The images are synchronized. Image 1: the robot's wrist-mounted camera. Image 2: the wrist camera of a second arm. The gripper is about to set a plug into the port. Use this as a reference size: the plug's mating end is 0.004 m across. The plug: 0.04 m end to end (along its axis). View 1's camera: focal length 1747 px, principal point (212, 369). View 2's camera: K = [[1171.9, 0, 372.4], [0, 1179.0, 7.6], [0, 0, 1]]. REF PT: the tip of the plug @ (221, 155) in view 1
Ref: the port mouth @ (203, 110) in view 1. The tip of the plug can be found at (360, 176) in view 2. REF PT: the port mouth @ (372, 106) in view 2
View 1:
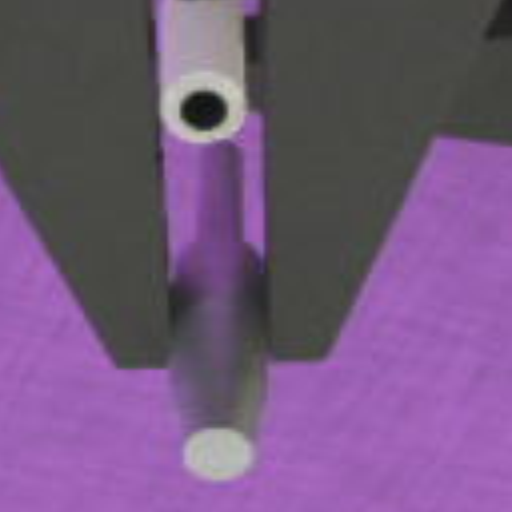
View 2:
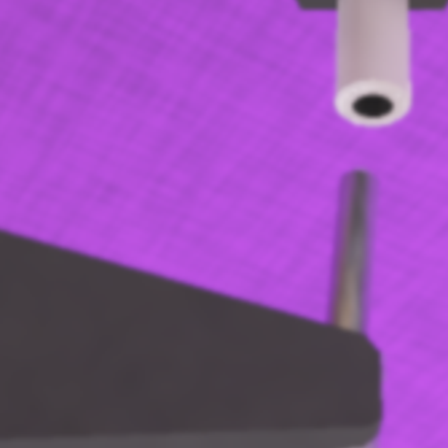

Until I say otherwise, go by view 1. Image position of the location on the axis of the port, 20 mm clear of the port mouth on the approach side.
(206, 243)
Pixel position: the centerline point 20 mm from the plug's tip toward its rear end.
(219, 287)
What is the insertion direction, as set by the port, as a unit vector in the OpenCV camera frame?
[-0.01, -0.66, 0.75]
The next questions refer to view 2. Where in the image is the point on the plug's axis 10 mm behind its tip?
(351, 271)
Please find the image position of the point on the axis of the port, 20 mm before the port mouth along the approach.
(372, 284)
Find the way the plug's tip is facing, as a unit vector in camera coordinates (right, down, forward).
[0.07, -0.77, 0.64]
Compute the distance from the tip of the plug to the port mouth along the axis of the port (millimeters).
9.4
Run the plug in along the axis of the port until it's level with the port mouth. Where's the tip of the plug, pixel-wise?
(360, 97)
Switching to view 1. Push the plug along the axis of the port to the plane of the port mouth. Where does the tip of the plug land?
(219, 97)
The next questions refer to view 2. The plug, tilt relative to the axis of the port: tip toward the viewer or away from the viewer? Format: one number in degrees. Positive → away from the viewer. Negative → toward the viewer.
-1
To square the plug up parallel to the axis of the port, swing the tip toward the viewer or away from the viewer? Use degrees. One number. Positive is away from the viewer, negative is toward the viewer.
1
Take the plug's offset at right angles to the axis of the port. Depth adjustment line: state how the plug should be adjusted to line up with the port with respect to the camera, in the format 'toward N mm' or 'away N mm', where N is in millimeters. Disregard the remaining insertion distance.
away 1.5 mm
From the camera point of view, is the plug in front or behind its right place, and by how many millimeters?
In front, 1.5 mm
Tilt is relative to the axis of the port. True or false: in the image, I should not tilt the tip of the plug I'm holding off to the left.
False
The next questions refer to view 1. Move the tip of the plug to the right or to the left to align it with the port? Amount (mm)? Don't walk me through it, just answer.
1.4 mm left
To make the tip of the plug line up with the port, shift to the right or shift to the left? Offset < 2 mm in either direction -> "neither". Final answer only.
neither
